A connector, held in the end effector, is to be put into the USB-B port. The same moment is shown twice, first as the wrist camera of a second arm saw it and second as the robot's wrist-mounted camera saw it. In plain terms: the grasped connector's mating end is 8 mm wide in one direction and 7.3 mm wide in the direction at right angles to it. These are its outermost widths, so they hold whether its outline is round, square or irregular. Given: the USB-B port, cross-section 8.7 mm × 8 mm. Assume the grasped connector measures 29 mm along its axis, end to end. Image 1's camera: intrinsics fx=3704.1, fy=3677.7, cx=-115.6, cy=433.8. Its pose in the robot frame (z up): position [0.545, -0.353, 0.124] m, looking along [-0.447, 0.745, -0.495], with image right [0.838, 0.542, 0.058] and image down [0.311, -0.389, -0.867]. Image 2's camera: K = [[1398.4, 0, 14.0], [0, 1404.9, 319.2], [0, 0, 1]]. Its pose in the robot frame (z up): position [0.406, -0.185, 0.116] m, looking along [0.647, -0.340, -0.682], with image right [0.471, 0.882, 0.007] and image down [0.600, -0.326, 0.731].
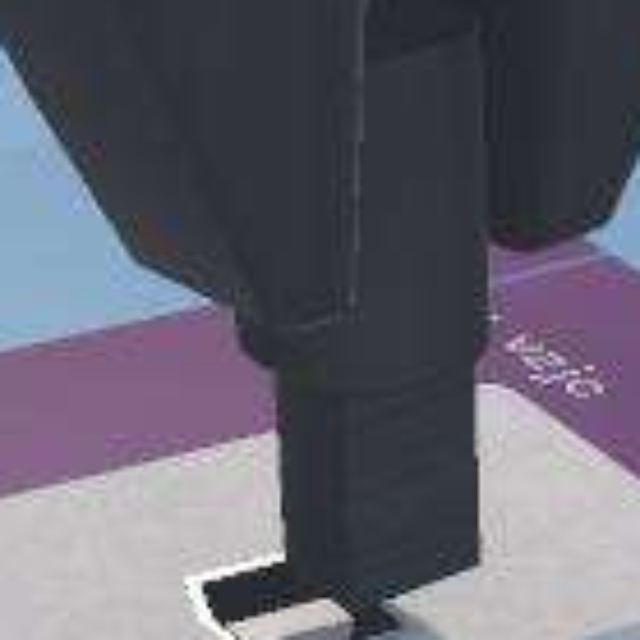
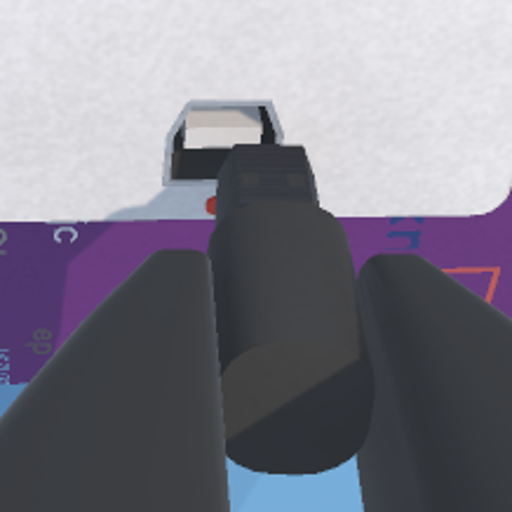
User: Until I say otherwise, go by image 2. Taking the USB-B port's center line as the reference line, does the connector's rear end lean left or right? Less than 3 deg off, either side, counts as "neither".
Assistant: neither

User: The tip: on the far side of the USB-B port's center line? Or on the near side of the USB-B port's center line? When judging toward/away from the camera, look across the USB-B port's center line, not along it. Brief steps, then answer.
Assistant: Image 2: tip at [264, 180], USB-B port at [224, 143]
Image 1: tip at [372, 567], USB-B port at [291, 608]
Let g be the gap along the axis, d the offset away from image 2's camera, and s the offset to the right in image 2
s ≈ 2.8 mm
In image 2 it looks 3.6 mm out along the axis: 0.65 g + 0.76 d - 0.01 s = 3.6
In image 1 it looks 2.6 mm out along the axis: 0.85 g - 0.32 d + 0.42 s = 2.6
Solving: g = 2.6 mm, d = 2.5 mm
=> Far side

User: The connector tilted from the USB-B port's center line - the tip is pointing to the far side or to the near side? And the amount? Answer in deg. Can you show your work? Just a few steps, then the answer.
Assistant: If it were straight, the connector would be seen about 42° from end-on
It's seen about 32° from end-on
Its rear end leans 42 - 32 = 10° to the near side, so its tip points to the far side
=> Far side, 10 deg
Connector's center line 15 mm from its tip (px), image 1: [360, 294]
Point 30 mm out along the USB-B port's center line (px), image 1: [363, 70]
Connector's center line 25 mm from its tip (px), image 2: [288, 372]
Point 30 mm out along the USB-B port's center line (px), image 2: [271, 423]
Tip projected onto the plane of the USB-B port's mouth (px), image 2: [260, 160]
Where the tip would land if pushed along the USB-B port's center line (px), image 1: [365, 611]
